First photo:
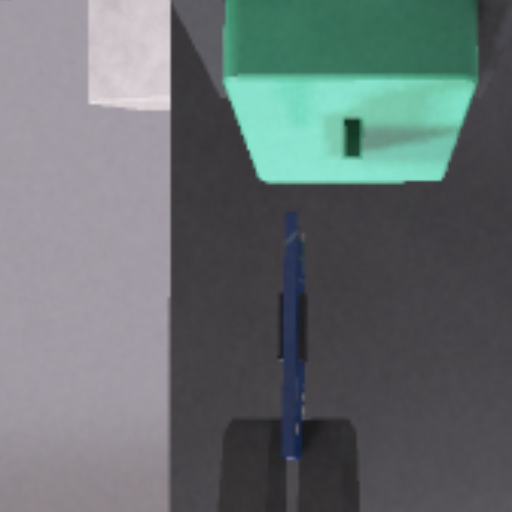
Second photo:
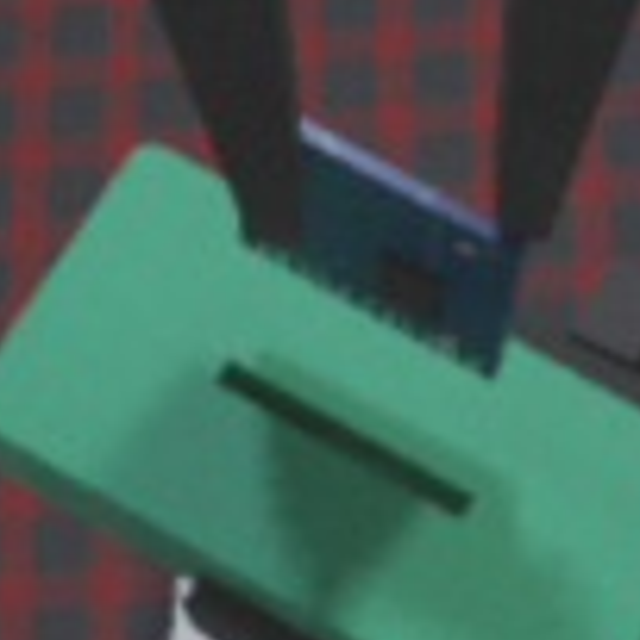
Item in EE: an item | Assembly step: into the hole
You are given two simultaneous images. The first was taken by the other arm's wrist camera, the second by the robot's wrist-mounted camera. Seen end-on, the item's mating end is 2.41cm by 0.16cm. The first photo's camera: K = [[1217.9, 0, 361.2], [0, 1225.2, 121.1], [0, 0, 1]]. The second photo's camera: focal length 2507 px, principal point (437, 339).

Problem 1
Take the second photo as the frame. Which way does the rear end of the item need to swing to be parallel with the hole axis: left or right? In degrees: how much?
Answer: left, 1 degree
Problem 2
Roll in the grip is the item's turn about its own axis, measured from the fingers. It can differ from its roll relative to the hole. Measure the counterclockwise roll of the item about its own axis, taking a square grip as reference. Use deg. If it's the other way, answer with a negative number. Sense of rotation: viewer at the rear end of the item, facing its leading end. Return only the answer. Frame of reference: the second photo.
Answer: -30
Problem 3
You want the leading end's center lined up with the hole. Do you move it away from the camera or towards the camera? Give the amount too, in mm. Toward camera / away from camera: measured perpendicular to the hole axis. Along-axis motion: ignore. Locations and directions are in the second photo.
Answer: towards, 7.9 mm
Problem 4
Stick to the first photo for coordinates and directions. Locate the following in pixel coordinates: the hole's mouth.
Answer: (353, 140)
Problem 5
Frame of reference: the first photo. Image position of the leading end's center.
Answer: (295, 227)
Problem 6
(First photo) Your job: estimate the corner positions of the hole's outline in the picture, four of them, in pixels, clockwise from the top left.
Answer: (344, 118), (361, 118), (360, 158), (345, 158)
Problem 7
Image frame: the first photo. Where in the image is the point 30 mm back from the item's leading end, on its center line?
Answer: (293, 447)
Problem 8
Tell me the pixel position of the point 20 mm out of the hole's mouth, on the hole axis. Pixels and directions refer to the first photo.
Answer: (353, 281)
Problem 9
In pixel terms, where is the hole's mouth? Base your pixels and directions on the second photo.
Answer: (343, 439)
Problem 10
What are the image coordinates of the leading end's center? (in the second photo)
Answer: (370, 306)
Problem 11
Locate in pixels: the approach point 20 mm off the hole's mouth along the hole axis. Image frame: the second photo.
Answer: (337, 369)
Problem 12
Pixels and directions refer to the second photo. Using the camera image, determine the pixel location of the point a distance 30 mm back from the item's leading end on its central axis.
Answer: (374, 175)
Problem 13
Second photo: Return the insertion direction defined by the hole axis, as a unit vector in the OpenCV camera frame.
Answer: [-0.01, 0.32, 0.95]
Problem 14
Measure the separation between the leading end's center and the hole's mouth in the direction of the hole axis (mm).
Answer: 12.2 mm
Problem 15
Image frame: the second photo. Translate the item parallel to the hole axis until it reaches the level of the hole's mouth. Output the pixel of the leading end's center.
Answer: (372, 351)
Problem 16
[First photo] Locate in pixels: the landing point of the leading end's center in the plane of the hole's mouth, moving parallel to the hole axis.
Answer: (296, 143)
